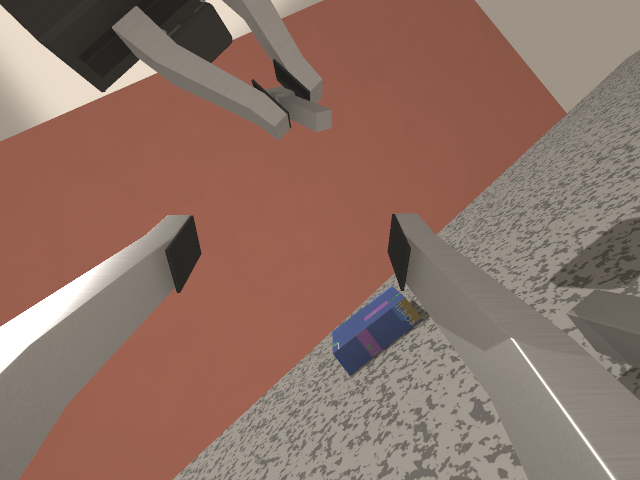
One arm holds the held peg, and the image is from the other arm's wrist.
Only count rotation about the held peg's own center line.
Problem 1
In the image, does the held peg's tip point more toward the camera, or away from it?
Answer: Toward

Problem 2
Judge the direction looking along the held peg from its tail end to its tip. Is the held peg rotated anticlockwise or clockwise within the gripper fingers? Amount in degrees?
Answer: Anticlockwise, 31.1°
